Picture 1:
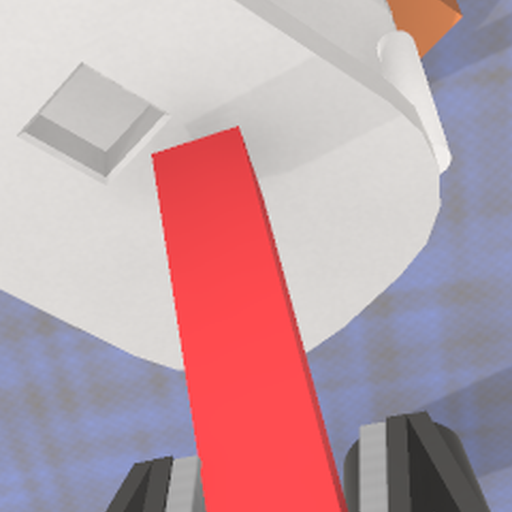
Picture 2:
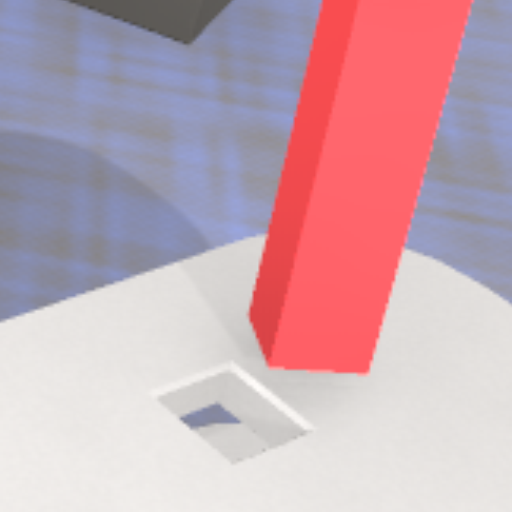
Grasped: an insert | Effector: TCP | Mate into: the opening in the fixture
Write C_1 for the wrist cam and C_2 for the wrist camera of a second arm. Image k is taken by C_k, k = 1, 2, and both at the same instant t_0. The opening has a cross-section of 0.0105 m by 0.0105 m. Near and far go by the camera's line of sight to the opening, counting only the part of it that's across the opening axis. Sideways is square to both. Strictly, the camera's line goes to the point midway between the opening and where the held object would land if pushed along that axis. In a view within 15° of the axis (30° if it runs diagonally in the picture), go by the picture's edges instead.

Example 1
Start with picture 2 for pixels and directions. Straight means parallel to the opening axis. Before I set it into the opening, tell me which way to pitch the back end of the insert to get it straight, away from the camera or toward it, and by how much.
Toward the camera by 3°
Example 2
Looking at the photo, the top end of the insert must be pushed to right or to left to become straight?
right
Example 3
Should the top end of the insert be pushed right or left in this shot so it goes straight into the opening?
Right.
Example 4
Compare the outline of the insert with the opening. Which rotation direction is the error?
Clockwise
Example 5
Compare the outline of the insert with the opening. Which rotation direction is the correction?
Counterclockwise
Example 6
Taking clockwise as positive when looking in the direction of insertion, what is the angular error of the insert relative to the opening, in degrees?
35°
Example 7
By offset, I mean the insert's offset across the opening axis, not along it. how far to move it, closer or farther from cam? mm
closer, 12.5 mm
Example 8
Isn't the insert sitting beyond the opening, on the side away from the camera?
Yes
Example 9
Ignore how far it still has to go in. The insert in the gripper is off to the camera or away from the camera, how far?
Away from the camera, 12.5 mm.
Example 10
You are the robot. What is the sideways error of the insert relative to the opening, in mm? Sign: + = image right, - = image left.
+4.3 mm
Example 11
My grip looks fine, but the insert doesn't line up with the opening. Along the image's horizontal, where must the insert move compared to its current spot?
To the left of it.
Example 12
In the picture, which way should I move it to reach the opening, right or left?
left
